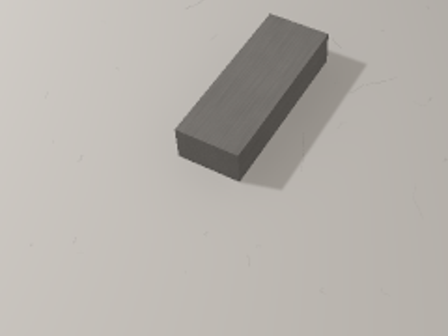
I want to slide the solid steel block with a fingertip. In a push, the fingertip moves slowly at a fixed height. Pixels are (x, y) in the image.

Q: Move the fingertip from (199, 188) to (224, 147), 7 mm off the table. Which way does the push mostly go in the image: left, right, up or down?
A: up

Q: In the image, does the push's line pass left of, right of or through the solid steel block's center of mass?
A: Through it

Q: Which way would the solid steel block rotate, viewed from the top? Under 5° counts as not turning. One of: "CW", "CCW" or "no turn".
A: no turn
